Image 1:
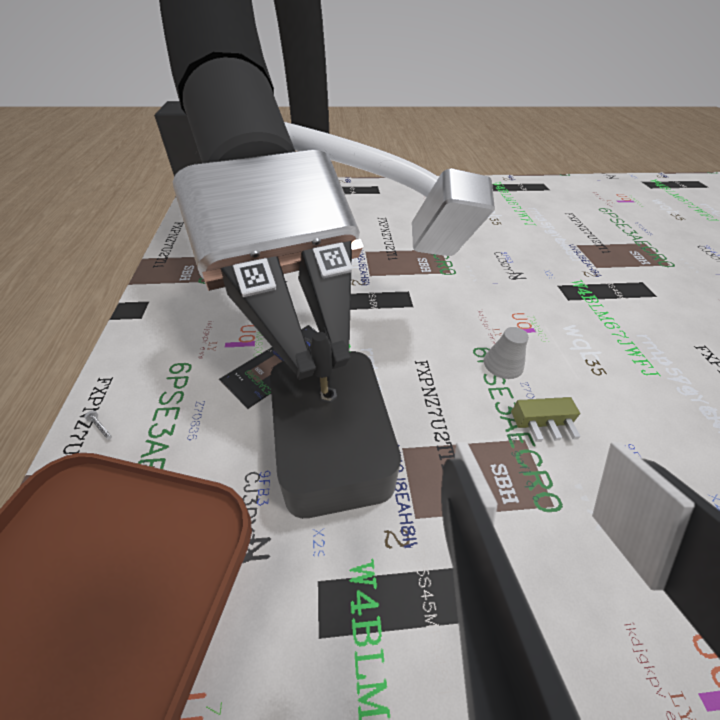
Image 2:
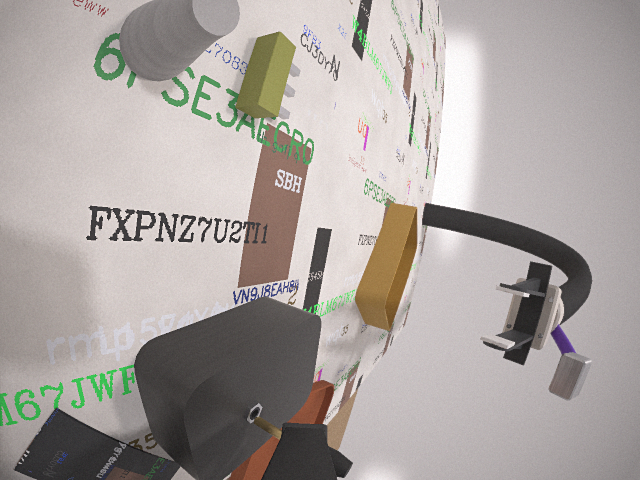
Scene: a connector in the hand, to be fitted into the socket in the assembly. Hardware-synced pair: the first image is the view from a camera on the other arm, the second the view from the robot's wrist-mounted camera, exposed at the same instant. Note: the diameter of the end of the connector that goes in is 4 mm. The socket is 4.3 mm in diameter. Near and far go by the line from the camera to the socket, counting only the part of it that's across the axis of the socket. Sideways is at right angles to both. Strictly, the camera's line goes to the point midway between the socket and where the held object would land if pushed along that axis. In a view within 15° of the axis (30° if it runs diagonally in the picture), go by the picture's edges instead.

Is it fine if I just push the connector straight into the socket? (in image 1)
No. Shift the connector 2.2 mm to the right and 0.8 mm toward the viewer. Then slide it straight in.
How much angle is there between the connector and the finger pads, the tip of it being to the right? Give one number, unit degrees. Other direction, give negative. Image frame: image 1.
0
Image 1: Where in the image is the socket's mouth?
(328, 393)
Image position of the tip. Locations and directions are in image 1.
(324, 391)
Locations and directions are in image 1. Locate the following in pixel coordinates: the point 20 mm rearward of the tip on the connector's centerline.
(322, 368)
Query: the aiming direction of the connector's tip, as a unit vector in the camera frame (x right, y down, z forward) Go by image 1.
[-0.01, 0.70, 0.71]
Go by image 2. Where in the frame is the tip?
(255, 419)
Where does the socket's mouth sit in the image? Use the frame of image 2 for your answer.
(254, 413)
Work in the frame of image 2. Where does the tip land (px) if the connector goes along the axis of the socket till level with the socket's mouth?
(253, 417)
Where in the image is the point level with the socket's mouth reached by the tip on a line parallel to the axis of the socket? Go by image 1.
(324, 393)
